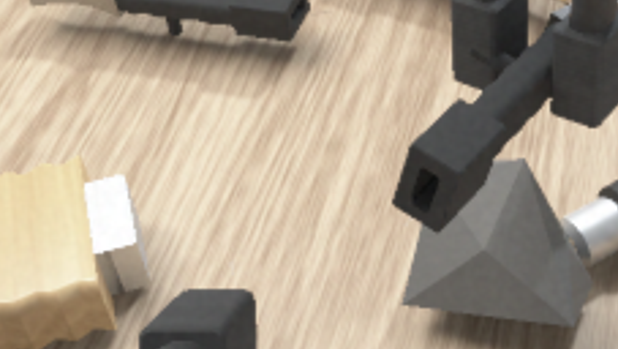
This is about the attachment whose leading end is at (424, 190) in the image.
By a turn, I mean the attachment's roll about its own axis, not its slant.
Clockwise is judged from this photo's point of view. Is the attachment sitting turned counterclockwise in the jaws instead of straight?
no
